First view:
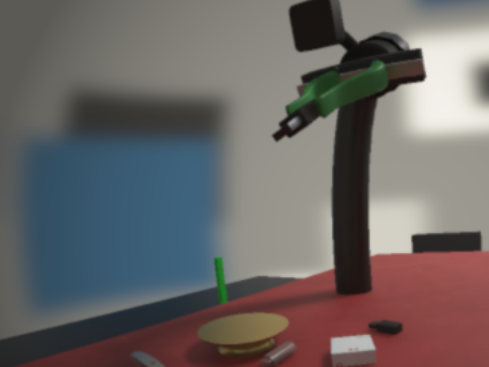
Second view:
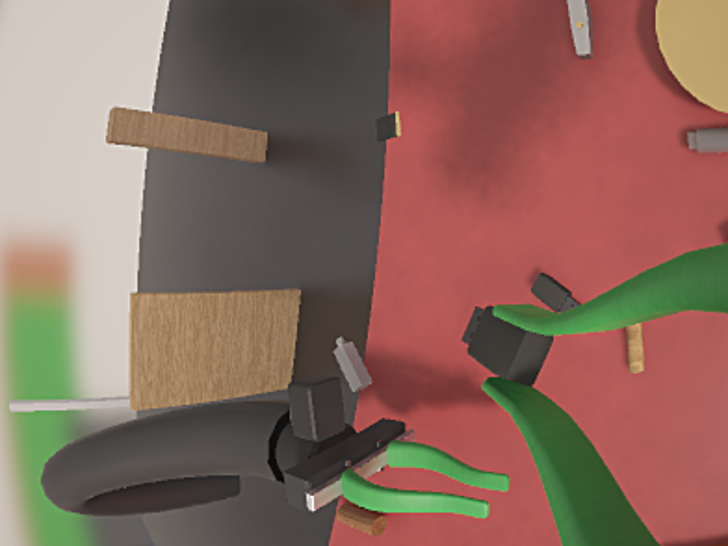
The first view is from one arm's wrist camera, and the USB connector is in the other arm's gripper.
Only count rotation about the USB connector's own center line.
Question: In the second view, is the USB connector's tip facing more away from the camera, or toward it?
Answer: Away
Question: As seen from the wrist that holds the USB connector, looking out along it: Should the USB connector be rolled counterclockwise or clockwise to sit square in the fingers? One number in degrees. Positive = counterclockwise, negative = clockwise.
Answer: 19
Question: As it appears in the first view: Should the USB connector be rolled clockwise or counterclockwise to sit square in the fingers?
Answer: Clockwise
